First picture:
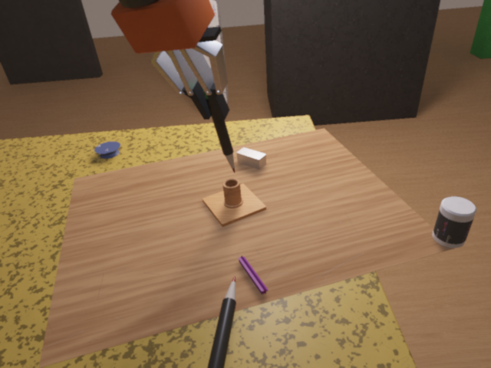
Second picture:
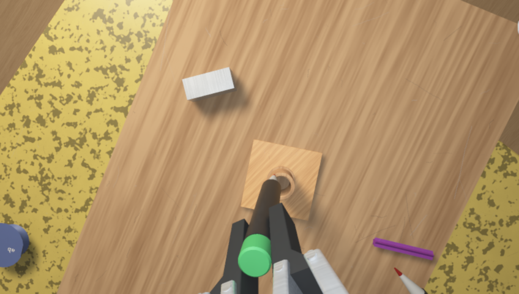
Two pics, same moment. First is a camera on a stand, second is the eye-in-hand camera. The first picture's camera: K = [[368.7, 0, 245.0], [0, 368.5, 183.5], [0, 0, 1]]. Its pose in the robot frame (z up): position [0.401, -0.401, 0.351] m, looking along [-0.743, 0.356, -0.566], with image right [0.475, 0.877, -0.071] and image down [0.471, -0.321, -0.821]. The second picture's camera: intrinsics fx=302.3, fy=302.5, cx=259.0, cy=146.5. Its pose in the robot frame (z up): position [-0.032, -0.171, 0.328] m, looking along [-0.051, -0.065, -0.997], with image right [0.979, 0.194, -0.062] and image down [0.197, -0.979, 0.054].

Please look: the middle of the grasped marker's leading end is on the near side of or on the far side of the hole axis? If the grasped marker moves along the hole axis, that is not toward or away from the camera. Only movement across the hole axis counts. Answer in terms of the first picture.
Far side

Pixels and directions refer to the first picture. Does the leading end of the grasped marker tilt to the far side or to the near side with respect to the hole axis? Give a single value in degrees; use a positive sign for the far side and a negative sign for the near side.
+2

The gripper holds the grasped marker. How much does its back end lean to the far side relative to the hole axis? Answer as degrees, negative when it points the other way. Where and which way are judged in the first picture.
-2
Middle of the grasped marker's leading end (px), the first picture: (234, 172)
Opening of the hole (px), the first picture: (231, 182)
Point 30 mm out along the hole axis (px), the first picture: (229, 165)
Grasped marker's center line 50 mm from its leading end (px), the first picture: (226, 145)
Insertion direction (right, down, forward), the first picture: [0.07, 0.82, 0.57]
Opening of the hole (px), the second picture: (281, 186)
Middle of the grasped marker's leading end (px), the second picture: (274, 174)
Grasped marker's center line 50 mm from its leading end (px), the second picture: (270, 194)
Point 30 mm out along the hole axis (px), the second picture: (281, 192)
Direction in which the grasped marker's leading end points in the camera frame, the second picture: [0.12, -0.21, 0.97]
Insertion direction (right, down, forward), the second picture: [0.06, -0.05, 1.00]
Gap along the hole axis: 9.5 mm
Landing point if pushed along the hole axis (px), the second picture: (274, 173)
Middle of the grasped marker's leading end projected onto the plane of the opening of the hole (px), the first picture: (235, 177)

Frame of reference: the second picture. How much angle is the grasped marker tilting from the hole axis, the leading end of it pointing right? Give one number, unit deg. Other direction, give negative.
+3
